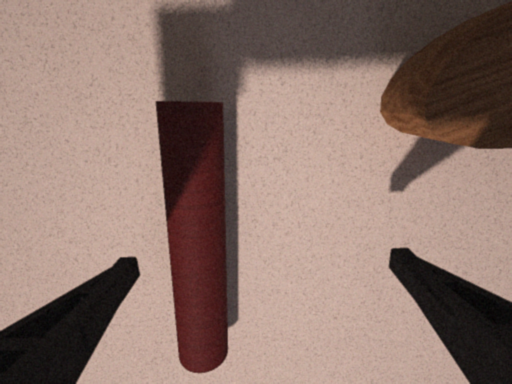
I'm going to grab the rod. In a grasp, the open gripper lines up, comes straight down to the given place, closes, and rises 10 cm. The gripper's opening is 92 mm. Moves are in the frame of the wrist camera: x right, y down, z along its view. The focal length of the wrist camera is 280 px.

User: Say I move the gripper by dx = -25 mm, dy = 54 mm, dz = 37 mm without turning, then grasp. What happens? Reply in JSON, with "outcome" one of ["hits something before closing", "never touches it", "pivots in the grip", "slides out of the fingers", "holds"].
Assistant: {"outcome": "holds"}
